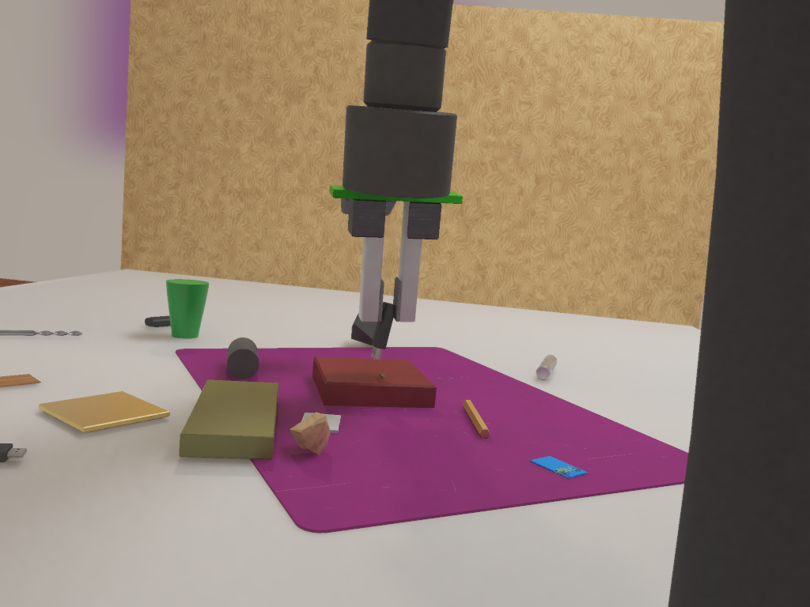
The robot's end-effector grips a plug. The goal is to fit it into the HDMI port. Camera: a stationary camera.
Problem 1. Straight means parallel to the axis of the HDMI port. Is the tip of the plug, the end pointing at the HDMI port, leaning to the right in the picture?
No

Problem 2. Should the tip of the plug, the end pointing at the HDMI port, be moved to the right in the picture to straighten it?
Yes

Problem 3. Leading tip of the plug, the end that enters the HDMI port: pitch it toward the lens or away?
Away

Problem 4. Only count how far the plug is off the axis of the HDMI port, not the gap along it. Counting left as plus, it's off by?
6.6 mm

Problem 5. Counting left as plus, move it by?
-6.6 mm

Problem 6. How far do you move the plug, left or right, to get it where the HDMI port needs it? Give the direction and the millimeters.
6.6 mm right
